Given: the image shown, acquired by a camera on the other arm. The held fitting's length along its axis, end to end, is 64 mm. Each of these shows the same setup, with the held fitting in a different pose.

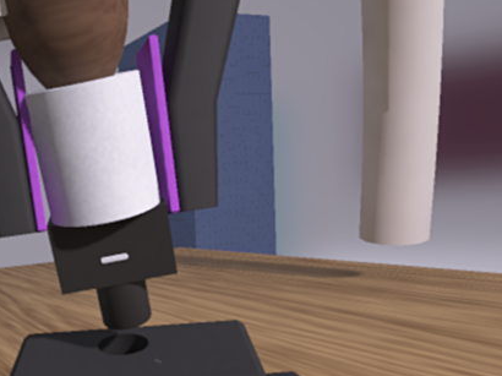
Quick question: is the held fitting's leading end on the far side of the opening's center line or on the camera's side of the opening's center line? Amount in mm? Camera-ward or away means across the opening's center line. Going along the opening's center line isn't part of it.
Camera's side, 1.0 mm
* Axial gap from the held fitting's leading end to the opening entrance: 5.0 mm

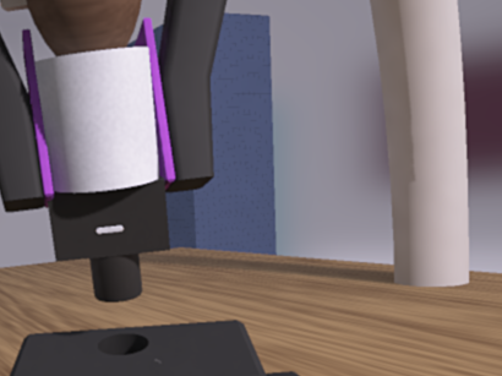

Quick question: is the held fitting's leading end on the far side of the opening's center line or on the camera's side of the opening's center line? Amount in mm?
Far side, 2.1 mm
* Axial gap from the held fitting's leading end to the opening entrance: 8.6 mm

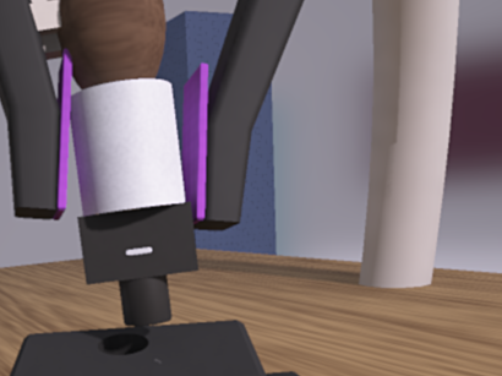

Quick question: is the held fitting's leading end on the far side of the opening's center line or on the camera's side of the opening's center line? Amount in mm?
Far side, 1.0 mm
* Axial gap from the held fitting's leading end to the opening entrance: 3.4 mm

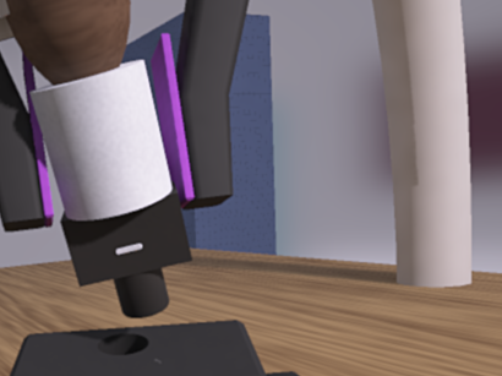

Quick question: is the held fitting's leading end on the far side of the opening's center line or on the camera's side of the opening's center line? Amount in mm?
Far side, 1.0 mm
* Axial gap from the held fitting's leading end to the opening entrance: 6.2 mm

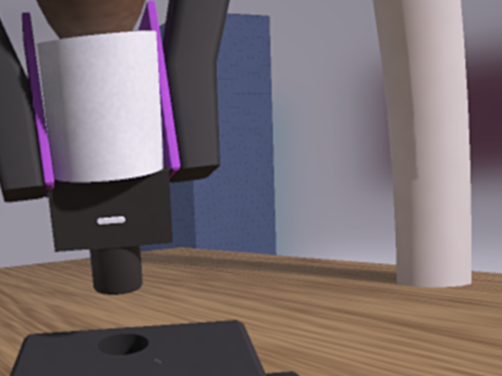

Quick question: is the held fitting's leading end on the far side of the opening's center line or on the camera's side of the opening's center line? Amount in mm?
0.0 mm
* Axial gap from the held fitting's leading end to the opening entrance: 10.9 mm

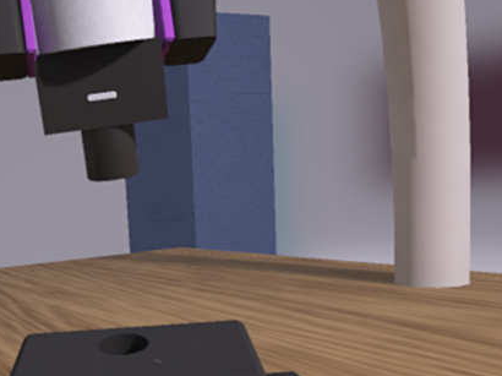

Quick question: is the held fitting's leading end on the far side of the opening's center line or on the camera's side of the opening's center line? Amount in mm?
Far side, 1.3 mm
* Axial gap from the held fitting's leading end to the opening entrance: 29.6 mm

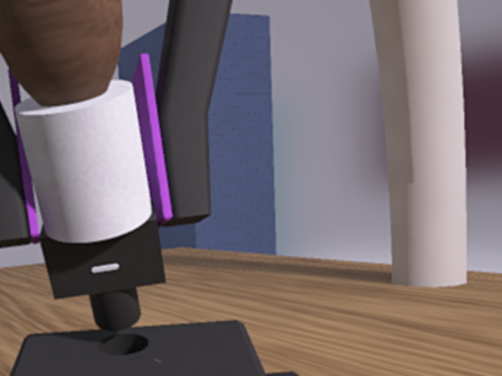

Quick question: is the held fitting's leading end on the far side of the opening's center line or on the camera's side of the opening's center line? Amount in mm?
Far side, 3.0 mm
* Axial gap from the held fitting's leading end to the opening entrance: 3.7 mm

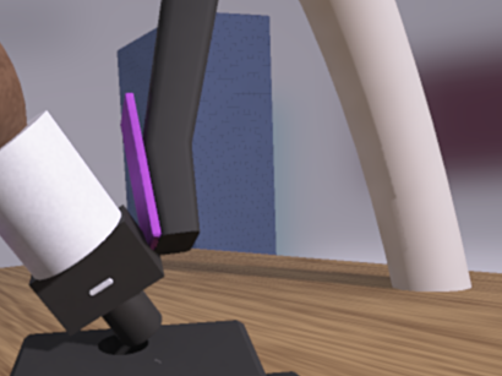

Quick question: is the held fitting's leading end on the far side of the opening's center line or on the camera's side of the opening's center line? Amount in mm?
Far side, 0.3 mm
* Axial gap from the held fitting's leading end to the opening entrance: 2.2 mm
